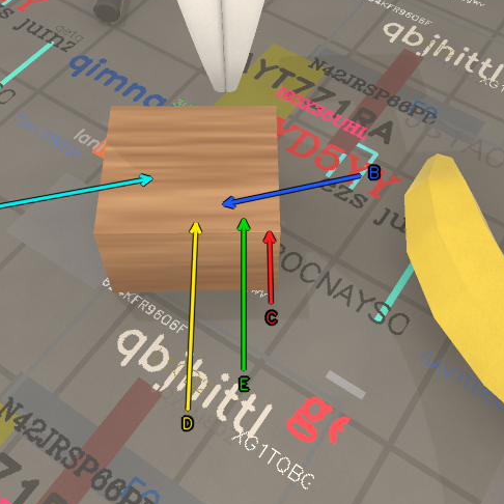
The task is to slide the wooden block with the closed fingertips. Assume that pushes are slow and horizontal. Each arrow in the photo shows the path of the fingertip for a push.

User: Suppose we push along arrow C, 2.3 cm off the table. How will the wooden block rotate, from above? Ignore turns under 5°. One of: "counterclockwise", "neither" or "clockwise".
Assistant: counterclockwise
